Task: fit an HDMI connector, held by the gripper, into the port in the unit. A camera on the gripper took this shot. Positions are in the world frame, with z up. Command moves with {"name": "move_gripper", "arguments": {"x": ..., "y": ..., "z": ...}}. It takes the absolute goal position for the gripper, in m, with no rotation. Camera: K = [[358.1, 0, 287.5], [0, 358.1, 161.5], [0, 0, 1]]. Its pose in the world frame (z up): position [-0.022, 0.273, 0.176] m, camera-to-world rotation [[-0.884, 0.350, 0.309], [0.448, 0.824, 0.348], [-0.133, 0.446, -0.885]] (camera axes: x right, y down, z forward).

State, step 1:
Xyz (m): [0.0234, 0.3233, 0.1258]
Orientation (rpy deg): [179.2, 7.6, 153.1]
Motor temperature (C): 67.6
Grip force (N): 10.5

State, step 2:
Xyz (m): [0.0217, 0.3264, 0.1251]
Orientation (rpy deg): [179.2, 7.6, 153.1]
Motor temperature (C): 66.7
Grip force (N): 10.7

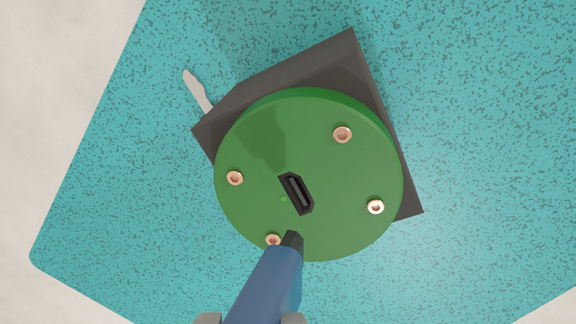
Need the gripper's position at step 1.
[0.0234, 0.3233, 0.1258]
